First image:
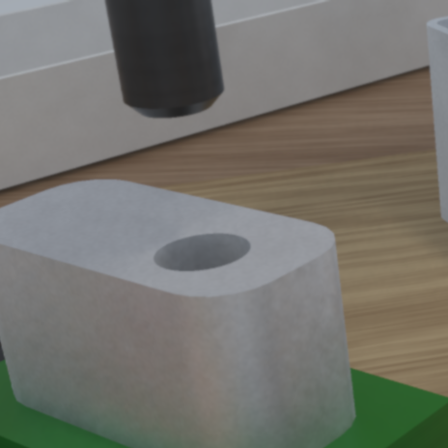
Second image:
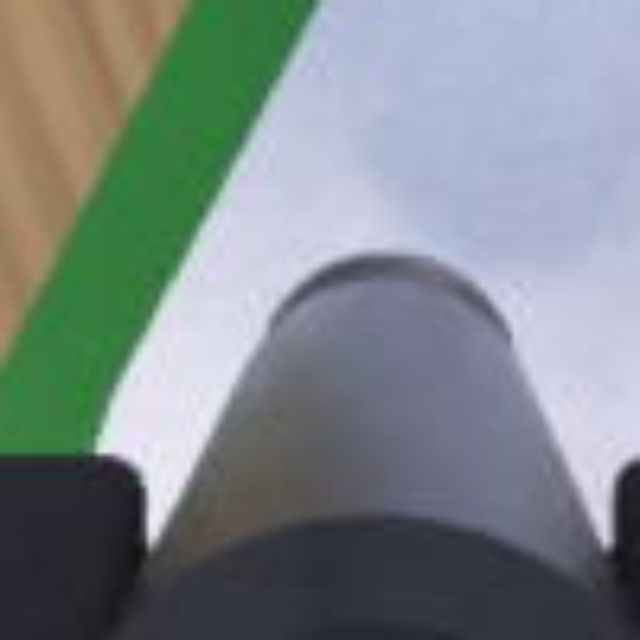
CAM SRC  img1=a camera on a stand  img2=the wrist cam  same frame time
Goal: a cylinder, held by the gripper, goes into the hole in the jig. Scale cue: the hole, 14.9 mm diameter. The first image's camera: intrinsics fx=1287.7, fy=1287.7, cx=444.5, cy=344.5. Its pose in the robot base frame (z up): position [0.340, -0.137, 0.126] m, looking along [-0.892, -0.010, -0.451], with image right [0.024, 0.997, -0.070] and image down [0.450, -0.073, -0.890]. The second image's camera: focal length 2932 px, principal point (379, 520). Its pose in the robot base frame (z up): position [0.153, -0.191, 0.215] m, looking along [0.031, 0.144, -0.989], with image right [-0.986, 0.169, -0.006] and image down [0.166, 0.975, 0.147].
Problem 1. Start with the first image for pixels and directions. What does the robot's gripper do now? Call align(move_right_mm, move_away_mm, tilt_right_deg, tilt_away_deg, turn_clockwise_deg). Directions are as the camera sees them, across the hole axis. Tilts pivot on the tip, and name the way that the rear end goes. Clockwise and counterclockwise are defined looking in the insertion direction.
align(0.3, 0.0, 0, 0, 0)
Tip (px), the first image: (176, 107)
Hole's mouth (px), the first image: (202, 251)
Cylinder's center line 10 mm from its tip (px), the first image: (164, 39)
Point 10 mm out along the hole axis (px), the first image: (192, 190)
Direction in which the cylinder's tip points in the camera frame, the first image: [0.07, 0.89, 0.45]
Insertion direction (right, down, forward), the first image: [0.07, 0.89, 0.45]
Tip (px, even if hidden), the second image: (384, 427)
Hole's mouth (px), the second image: (387, 384)
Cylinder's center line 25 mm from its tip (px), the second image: (382, 502)
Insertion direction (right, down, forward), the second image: [0.01, -0.15, 0.99]
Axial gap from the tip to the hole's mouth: 22.8 mm
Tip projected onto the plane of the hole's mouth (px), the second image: (385, 380)
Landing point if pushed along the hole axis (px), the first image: (200, 251)
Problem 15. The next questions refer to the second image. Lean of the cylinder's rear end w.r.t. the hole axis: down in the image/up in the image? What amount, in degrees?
0°
